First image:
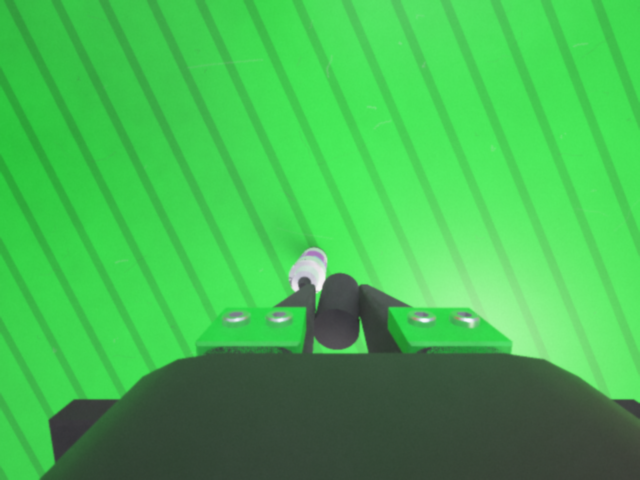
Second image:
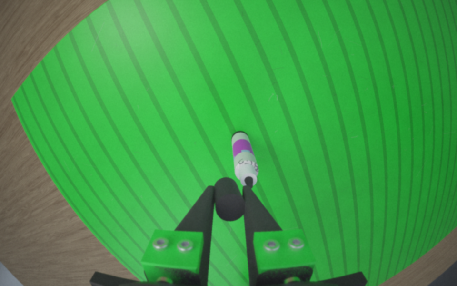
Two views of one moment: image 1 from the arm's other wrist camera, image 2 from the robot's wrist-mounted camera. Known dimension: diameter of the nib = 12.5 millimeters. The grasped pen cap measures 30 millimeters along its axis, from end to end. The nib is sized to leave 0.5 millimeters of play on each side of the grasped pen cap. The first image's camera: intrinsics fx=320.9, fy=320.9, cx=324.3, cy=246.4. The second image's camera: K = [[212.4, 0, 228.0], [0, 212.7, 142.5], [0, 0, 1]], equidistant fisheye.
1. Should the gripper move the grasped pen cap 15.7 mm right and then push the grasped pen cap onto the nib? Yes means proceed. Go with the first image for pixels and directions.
No. That move goes the wrong way. Swing the grasped pen cap's tail end 4° right and 13° toward the top of the picture, pivoting on its leading end. Move the grasped pen cap 15.7 mm left. Then slide it straight on.
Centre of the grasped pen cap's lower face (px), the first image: x=340, y=289
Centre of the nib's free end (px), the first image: x=302, y=287
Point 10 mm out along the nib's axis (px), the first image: x=300, y=292
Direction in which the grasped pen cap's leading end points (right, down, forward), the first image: [0.10, -0.31, 0.94]
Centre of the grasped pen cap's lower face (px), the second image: x=225, y=188
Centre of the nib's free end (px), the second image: x=250, y=186
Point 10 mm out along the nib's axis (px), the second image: x=251, y=195
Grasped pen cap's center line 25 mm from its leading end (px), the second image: x=229, y=204
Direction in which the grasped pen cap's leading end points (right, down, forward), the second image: [-0.10, -0.12, 0.99]
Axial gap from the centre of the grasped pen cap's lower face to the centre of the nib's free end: 2.5 mm
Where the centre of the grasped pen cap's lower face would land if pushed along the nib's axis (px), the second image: x=225, y=186
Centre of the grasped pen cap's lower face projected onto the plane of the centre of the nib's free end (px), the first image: x=340, y=288
